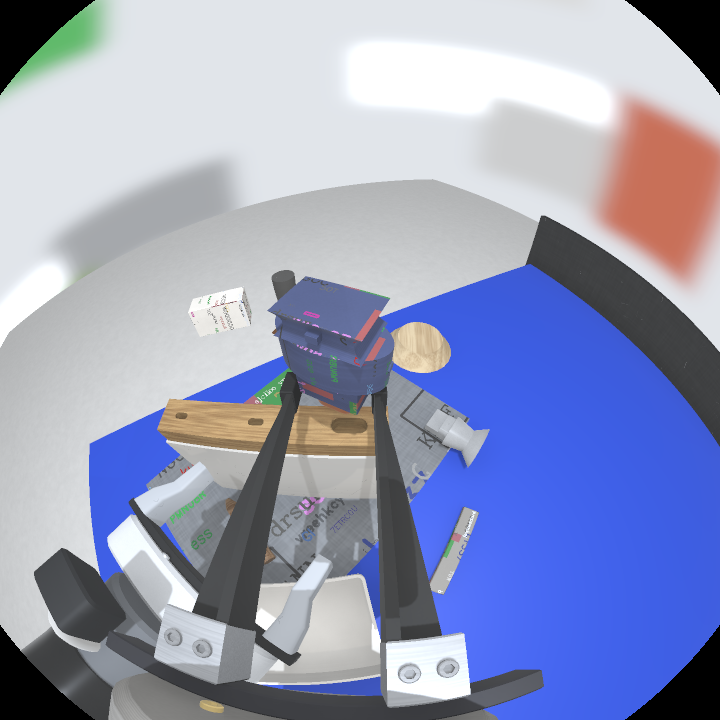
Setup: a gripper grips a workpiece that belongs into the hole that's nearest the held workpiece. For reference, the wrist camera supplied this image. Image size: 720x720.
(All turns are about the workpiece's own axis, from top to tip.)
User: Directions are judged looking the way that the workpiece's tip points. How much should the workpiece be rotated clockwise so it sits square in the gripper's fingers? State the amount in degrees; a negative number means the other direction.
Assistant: -24
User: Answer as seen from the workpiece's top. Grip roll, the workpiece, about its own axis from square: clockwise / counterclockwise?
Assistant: Clockwise
